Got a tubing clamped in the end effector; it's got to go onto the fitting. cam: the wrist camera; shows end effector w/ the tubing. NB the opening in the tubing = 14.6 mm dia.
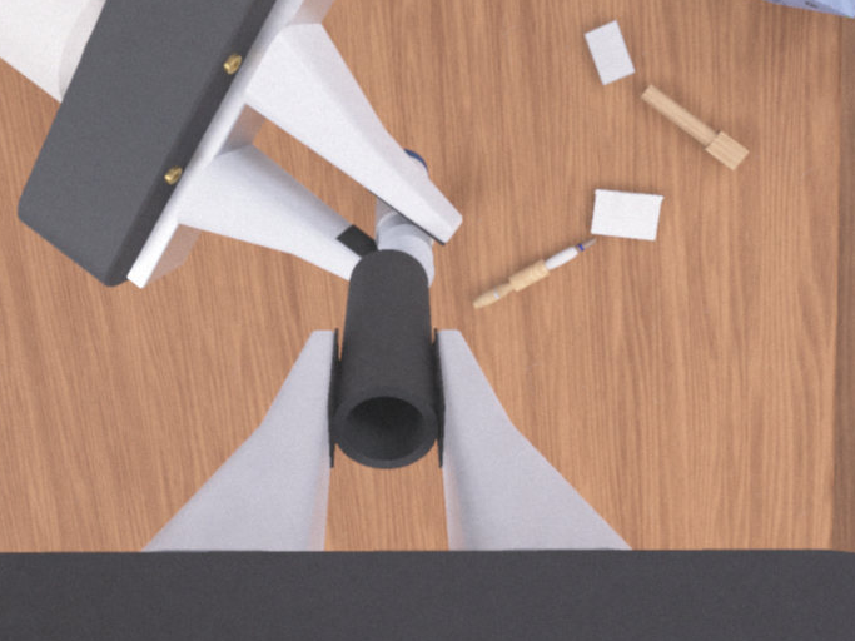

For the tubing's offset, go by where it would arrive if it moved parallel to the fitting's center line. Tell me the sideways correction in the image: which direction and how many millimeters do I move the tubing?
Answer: Right, 4 mm
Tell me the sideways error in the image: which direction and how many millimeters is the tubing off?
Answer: Left, 4 mm
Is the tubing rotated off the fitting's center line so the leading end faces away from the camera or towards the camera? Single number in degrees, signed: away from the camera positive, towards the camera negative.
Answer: 1
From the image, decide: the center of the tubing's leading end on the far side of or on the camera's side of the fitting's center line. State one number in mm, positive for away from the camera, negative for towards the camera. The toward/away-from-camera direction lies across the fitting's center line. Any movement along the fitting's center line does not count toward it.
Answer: -3
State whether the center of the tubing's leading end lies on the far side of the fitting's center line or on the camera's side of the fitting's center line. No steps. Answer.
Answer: Camera's side
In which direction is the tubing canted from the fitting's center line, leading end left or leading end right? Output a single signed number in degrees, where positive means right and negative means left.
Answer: 1
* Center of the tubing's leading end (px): [388, 283]
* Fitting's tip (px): [406, 284]
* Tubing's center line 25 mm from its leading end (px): [387, 342]
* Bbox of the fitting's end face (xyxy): [383, 264, 429, 303]
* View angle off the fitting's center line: 30°
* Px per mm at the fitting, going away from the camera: 3.6
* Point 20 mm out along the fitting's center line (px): [408, 329]
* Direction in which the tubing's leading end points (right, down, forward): [0.01, -0.48, 0.88]
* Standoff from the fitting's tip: 4 mm
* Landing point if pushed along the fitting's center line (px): [388, 275]
